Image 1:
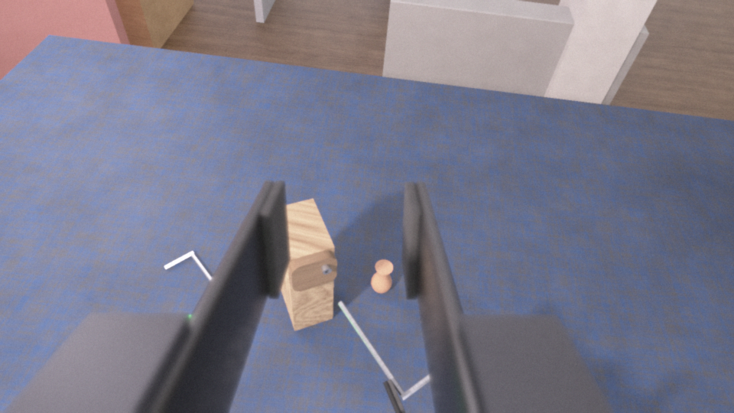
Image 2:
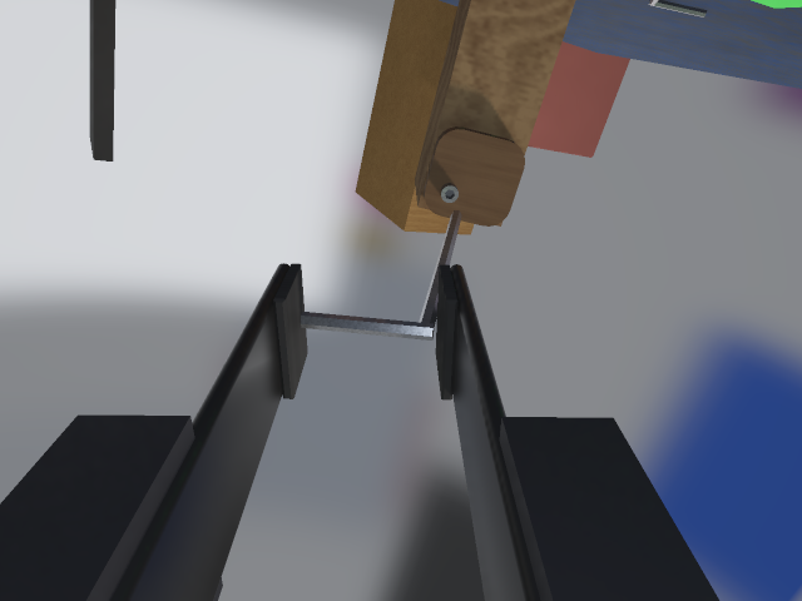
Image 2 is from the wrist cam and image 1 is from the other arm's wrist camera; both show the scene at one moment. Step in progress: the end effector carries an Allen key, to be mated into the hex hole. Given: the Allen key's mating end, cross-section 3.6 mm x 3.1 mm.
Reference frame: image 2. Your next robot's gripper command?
Tilt the Allen key's rear end 10.4° right and 2.7° up in the image, pivoting on its leading end. Roll it 13.0° clockwise, as seen from its rear end. Then guide it straight in.
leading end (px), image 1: (340,302)
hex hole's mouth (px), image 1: (327,271)
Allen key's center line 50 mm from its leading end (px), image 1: (380,360)
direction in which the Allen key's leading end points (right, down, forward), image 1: [-0.53, -0.61, 0.58]
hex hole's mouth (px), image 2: (449,194)
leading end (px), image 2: (456,214)
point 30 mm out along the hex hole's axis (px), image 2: (457,217)
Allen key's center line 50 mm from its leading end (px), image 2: (439,278)
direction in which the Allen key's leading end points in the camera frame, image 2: [0.18, -0.46, 0.87]
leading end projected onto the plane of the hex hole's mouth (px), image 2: (449,194)
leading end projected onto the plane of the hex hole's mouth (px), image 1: (327,271)
